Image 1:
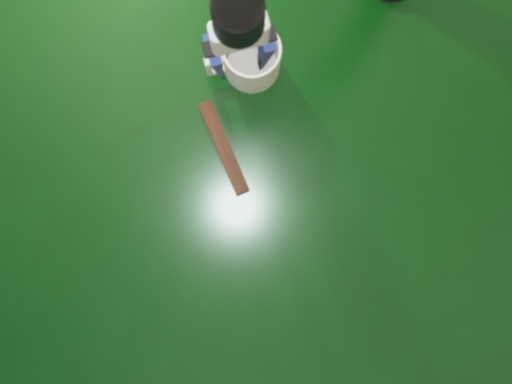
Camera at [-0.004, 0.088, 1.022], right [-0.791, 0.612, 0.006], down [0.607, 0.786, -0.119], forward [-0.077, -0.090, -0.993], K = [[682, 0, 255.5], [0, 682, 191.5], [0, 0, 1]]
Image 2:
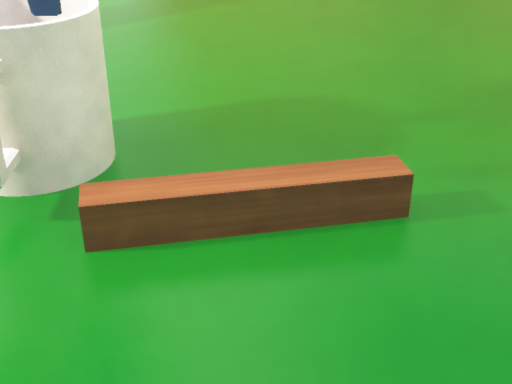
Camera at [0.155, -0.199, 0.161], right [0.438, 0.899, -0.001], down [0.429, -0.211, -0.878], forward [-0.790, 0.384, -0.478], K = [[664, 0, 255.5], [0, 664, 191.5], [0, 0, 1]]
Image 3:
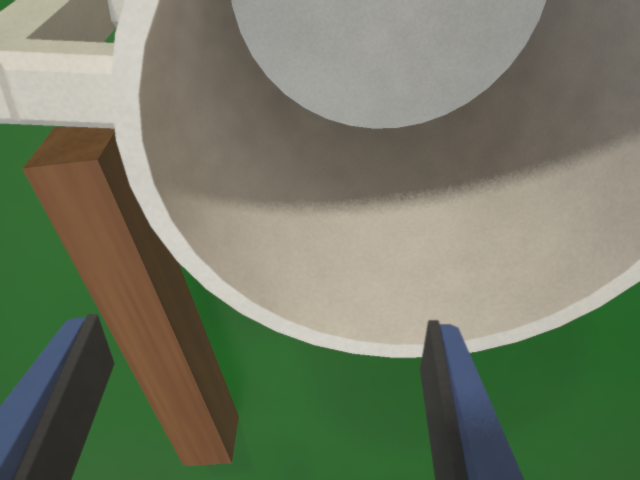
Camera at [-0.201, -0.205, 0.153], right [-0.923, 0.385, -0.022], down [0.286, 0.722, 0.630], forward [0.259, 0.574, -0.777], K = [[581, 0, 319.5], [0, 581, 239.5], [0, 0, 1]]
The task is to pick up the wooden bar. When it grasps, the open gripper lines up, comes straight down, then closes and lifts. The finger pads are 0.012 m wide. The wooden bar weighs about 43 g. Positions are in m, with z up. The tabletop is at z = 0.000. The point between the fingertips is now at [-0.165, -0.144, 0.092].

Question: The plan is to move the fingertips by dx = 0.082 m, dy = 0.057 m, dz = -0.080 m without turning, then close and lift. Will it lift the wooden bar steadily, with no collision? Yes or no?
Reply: Yes

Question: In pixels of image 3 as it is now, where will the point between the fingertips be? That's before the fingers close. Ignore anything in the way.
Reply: [150, 325]
